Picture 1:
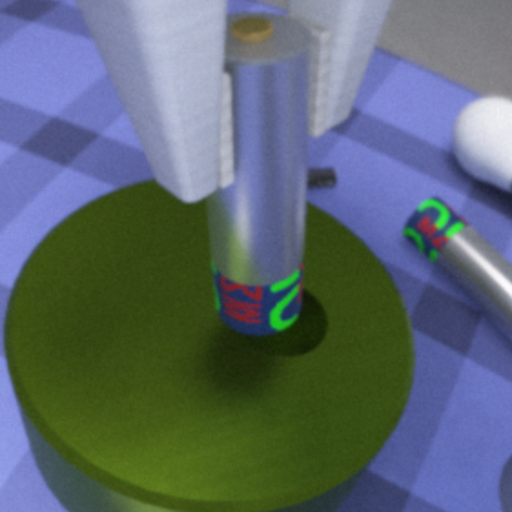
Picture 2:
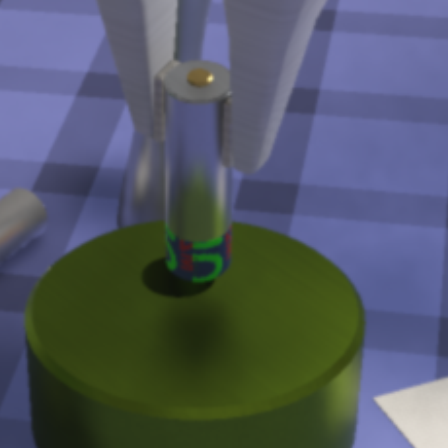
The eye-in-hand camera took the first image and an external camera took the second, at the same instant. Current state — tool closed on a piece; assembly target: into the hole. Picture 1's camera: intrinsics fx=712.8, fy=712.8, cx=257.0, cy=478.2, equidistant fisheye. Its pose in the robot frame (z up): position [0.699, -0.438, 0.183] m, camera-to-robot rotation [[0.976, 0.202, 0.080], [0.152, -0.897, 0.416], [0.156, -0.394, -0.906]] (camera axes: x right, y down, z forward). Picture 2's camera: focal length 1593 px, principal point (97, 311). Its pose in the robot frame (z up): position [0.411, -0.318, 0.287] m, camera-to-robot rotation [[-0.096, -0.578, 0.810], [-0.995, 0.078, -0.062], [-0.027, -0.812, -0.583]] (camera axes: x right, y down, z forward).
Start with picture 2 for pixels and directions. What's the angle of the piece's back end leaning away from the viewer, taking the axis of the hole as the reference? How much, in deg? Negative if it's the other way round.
-10

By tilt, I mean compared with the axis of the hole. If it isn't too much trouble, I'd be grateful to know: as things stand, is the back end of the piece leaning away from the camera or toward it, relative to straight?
Toward

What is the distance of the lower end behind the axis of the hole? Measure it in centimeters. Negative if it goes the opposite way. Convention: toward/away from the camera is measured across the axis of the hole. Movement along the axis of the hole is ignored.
-0.43
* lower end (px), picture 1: (258, 303)
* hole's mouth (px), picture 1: (281, 317)
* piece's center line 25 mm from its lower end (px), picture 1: (255, 189)
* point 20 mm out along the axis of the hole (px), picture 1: (305, 243)
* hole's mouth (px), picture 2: (178, 276)
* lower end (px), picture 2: (198, 259)
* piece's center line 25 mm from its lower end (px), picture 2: (198, 174)
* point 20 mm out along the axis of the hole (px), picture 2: (178, 201)
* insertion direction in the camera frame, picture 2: [0.03, 0.81, 0.58]
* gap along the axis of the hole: 0.73 cm
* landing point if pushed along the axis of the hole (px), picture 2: (198, 287)
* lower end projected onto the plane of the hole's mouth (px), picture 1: (251, 328)
